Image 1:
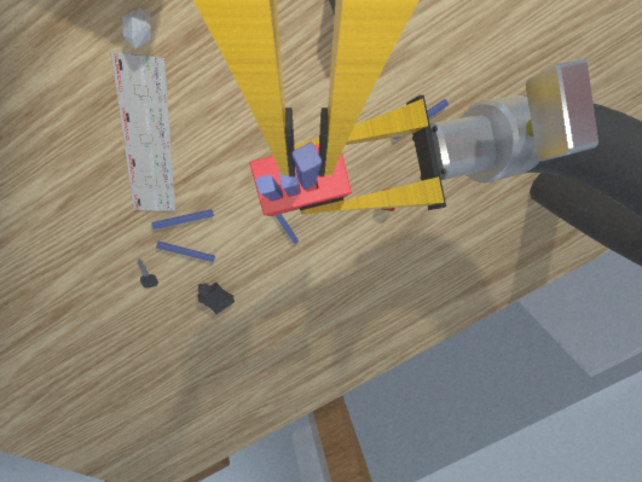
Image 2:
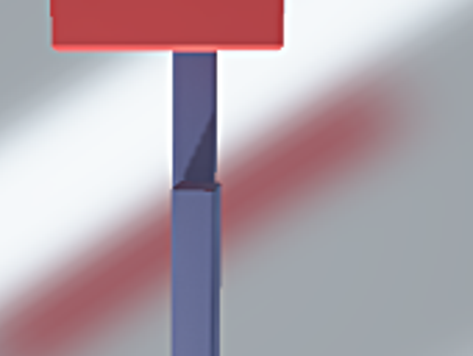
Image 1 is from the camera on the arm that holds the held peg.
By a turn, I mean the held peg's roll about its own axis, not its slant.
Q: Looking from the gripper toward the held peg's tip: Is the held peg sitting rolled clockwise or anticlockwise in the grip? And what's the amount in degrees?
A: anticlockwise, 27.1°

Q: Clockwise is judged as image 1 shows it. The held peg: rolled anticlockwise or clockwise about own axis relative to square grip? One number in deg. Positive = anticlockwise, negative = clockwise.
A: +27.1

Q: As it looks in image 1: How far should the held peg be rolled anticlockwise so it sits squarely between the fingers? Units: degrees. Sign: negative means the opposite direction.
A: -27.1

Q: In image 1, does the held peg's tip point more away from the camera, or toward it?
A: away
